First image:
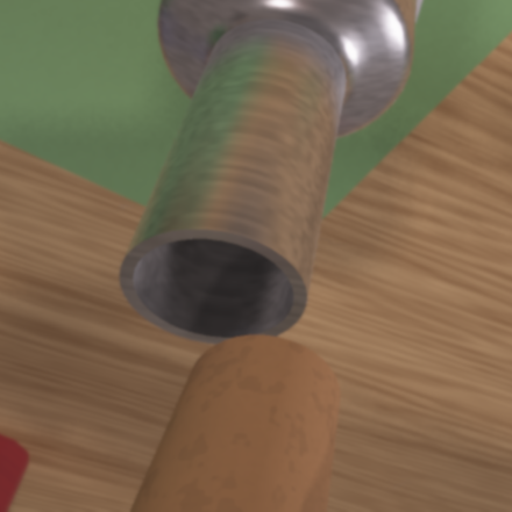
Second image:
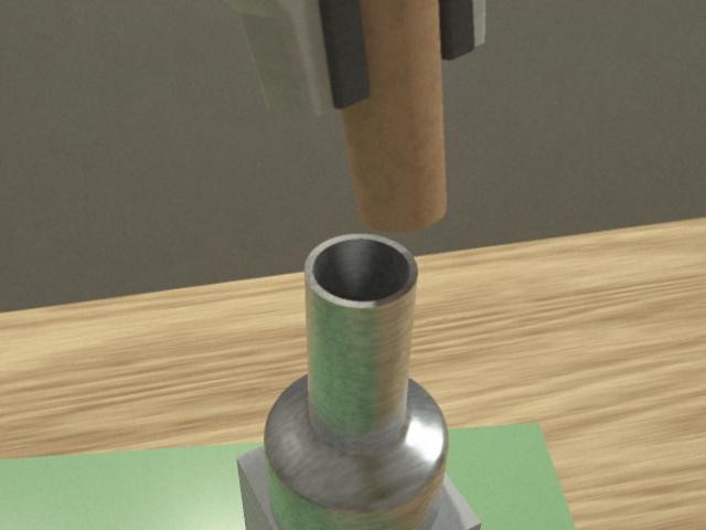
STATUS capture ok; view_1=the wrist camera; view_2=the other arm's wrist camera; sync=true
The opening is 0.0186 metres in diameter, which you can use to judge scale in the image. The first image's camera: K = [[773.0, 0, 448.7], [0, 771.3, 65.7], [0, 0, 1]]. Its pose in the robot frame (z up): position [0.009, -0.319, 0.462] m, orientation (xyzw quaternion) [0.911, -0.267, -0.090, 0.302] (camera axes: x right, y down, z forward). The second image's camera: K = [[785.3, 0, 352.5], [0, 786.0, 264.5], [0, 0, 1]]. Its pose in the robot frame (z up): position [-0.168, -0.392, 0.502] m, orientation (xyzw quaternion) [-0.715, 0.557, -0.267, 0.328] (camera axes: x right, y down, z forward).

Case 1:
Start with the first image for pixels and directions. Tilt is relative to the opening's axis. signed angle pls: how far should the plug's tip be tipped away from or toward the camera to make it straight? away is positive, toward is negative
-12°
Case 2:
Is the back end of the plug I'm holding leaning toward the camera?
Yes.
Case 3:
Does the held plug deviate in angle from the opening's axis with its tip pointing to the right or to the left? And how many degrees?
right, 3°
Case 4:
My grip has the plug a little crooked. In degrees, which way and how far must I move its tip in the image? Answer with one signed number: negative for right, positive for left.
3°
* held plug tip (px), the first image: (264, 392)
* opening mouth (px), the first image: (214, 291)
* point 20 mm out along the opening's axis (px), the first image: (163, 462)
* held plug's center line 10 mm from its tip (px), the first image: (242, 475)
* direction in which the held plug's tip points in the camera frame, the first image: [0.00, -0.42, 0.91]
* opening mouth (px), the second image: (361, 268)
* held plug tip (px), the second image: (402, 210)
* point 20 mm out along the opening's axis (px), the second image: (363, 181)
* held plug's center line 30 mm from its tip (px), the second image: (385, 50)
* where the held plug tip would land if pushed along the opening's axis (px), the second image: (399, 257)
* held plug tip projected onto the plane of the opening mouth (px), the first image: (283, 304)
